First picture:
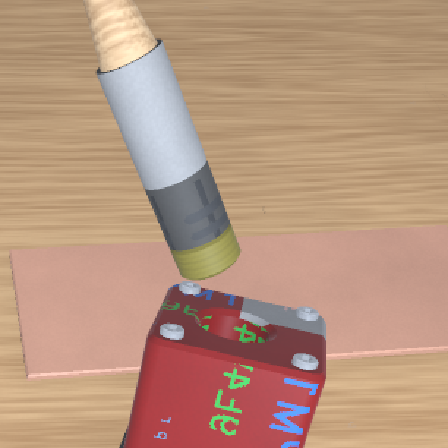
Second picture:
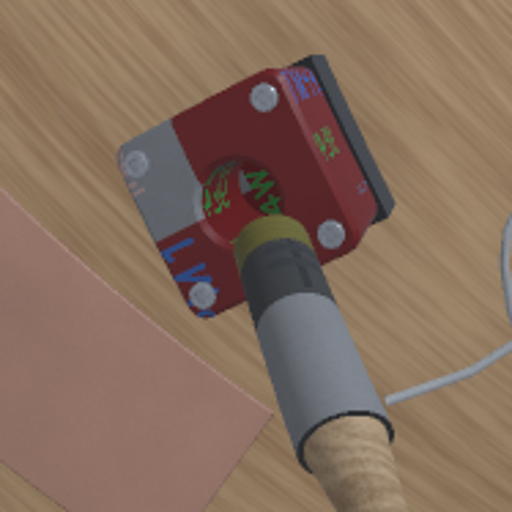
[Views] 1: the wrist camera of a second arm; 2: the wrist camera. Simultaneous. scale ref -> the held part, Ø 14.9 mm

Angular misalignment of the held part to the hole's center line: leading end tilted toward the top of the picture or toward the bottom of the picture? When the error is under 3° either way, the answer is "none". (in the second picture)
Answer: up
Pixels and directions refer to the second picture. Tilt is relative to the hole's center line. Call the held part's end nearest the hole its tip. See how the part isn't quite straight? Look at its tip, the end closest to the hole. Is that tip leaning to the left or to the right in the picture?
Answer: Left
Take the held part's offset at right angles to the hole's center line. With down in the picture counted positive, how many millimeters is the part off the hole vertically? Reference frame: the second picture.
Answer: 4.9 mm
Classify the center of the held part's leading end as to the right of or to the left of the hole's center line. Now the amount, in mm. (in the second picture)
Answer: right, 10.9 mm
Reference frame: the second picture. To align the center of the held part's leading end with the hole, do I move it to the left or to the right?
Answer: left
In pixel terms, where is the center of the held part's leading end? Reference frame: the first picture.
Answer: (211, 265)
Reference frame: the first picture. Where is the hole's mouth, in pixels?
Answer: (235, 324)
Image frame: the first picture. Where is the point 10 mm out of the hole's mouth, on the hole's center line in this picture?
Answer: (245, 287)
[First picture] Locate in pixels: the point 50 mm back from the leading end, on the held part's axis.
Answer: (130, 60)
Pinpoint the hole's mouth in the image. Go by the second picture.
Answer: (238, 203)
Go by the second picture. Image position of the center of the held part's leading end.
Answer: (270, 244)
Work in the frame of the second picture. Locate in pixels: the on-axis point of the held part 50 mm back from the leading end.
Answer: (344, 440)
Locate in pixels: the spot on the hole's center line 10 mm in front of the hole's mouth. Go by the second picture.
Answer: (224, 212)
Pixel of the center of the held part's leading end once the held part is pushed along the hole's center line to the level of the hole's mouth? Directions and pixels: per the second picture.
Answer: (288, 227)
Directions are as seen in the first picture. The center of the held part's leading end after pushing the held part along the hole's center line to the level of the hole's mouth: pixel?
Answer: (196, 327)
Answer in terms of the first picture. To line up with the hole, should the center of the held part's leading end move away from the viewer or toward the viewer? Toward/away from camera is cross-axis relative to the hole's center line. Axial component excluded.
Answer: away
